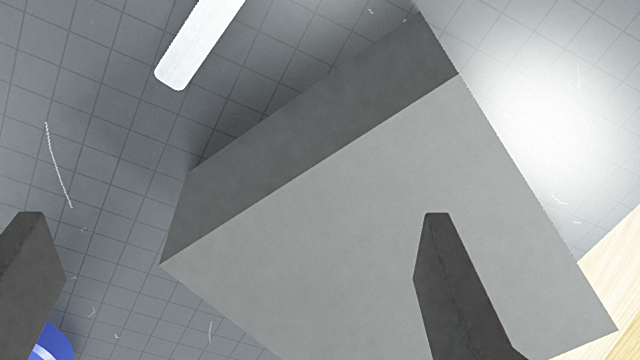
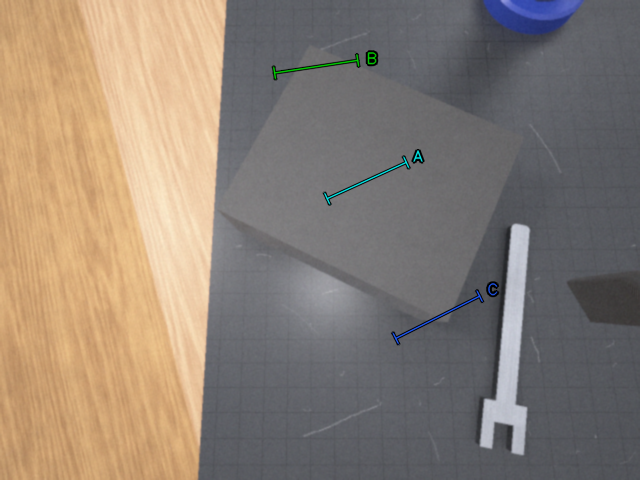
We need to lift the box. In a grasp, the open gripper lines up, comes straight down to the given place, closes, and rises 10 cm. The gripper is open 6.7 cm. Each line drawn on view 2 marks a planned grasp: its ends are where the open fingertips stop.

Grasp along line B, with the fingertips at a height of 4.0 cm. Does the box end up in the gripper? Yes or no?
No
